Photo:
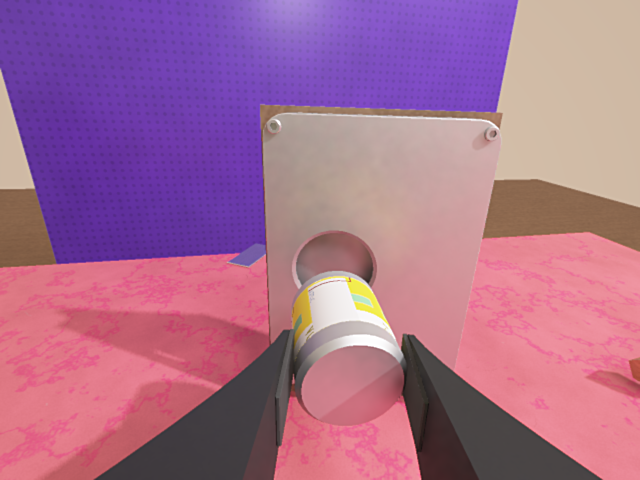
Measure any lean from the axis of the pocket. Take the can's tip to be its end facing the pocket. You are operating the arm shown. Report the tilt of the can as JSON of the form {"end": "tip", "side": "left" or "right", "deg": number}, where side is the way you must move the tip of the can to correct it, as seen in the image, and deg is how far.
{"end": "tip", "side": "right", "deg": 9}

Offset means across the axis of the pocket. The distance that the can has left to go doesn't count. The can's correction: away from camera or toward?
Toward the camera.
